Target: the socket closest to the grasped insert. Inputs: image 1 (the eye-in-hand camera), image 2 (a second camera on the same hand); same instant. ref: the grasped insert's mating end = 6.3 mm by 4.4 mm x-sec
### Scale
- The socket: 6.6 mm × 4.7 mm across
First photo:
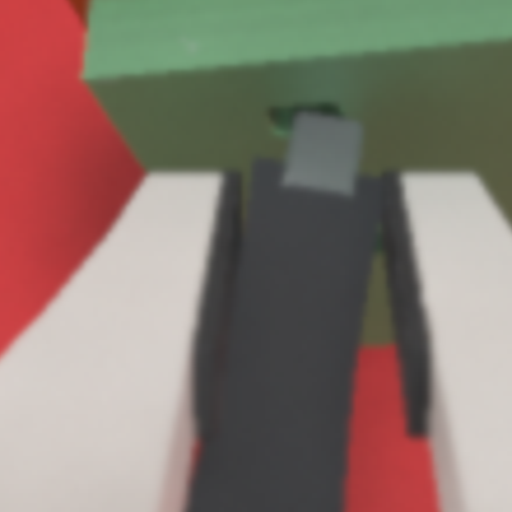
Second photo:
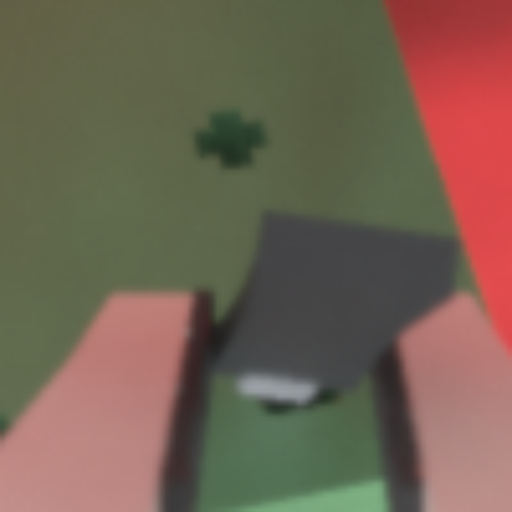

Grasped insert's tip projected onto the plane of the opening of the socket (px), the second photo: [275, 378]
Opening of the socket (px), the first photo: [306, 119]
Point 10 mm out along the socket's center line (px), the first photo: [301, 218]
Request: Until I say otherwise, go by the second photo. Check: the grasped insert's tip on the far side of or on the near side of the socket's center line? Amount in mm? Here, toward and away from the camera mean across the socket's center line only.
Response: Far side, 0.1 mm
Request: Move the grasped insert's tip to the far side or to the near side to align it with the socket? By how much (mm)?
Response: Near side, 0.1 mm
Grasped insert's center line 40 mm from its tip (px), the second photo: [341, 278]
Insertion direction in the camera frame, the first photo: [0.04, -0.89, 0.46]
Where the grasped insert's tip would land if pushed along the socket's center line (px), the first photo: [327, 122]
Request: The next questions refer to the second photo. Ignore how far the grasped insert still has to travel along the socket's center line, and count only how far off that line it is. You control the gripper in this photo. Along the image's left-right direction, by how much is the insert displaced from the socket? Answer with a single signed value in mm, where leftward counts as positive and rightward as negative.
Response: +1.9 mm
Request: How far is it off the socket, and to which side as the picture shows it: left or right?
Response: 1.9 mm to the left
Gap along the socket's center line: 1.2 mm
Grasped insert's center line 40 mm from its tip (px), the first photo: [268, 489]
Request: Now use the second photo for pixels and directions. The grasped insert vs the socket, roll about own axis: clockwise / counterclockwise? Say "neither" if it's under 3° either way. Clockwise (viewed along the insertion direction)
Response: Clockwise
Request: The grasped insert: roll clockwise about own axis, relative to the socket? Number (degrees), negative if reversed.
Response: 19
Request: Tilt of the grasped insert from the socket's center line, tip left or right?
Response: Left
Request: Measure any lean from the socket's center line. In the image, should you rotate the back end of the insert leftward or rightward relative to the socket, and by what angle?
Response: Leftward, 6°
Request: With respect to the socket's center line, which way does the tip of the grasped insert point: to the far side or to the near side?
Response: Far side
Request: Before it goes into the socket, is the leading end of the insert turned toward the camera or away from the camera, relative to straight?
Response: away
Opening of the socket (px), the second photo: [297, 382]
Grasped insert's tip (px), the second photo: [275, 372]
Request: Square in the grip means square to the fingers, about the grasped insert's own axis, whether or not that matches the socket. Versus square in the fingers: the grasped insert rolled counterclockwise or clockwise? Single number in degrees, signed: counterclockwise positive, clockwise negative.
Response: -7
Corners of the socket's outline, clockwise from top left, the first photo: [264, 110], [336, 103], [347, 129], [277, 135]
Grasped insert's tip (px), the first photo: [326, 134]
